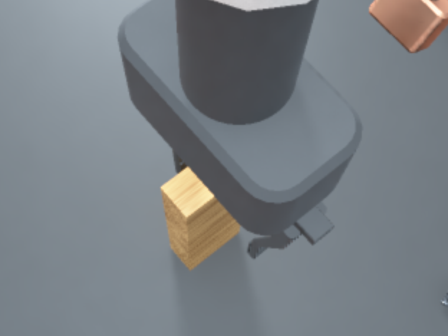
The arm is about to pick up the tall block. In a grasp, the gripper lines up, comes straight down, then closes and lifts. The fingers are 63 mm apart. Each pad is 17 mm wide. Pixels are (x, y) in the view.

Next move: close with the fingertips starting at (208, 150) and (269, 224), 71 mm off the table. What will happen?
It's held firmly, and lifts cleanly.
